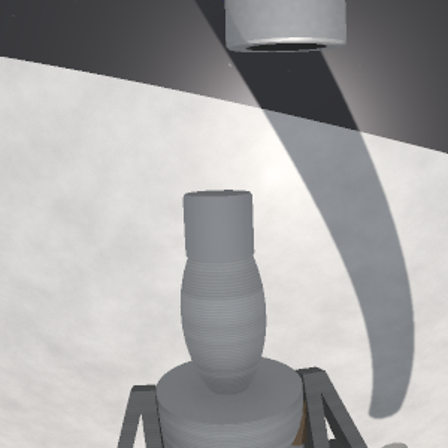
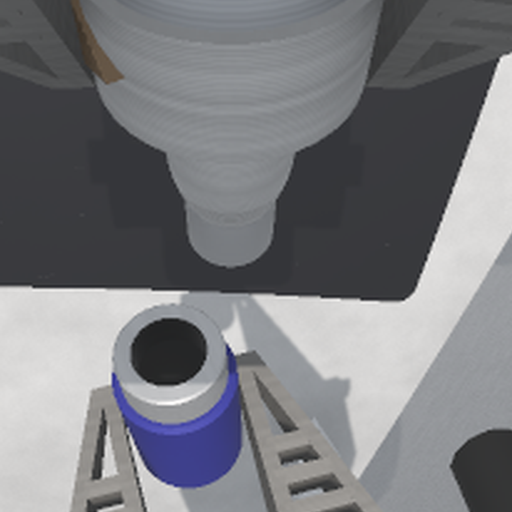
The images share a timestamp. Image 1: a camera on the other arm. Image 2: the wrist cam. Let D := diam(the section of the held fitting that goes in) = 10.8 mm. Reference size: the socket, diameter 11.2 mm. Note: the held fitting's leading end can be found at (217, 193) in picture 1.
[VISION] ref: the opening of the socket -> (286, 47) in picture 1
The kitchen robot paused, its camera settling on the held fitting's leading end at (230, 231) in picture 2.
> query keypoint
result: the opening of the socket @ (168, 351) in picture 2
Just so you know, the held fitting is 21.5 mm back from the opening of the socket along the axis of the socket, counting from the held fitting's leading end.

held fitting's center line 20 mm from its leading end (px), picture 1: (223, 315)
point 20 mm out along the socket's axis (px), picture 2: (150, 278)
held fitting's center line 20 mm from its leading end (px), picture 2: (230, 137)
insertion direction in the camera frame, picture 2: [0.03, 0.36, 0.93]
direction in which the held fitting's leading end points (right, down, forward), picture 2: [-0.01, 0.26, 0.97]
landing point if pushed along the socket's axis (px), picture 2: (236, 315)
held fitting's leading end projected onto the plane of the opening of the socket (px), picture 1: (211, 52)
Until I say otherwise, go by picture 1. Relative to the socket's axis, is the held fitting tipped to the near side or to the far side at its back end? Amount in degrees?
near side, 6°
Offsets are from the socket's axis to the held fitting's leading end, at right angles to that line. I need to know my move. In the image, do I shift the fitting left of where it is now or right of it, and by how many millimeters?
Right of it, 11.0 mm
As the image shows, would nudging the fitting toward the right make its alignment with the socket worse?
No
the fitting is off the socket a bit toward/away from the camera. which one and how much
away, 4.0 mm
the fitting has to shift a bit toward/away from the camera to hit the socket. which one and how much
toward, 4.0 mm
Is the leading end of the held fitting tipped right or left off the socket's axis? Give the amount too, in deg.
right, 1°
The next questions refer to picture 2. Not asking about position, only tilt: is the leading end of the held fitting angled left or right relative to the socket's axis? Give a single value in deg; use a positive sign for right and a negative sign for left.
-1
